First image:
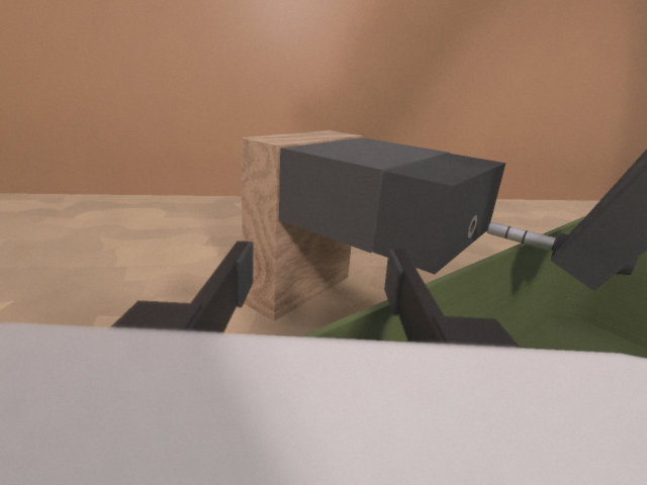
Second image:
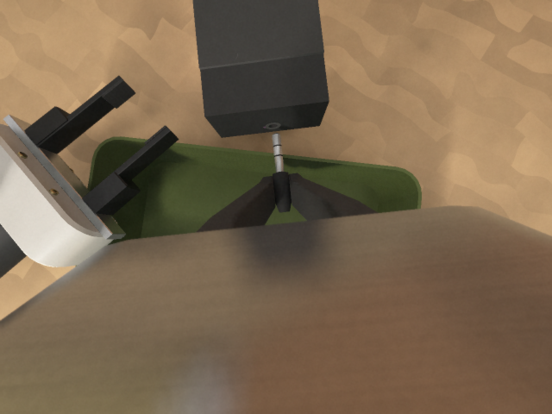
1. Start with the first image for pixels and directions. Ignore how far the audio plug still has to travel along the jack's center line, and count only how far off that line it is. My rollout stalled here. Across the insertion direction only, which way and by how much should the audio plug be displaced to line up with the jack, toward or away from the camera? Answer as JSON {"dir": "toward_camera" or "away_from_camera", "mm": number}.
{"dir": "toward_camera", "mm": 1}
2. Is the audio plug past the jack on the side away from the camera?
Yes
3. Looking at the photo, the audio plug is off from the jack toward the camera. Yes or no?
No
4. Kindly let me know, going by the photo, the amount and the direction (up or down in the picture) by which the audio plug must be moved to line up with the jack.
Down, 2 mm
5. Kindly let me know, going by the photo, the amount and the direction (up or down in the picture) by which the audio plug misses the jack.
Up, 2 mm
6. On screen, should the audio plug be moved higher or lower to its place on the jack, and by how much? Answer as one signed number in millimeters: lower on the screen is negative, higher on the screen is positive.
-2 mm
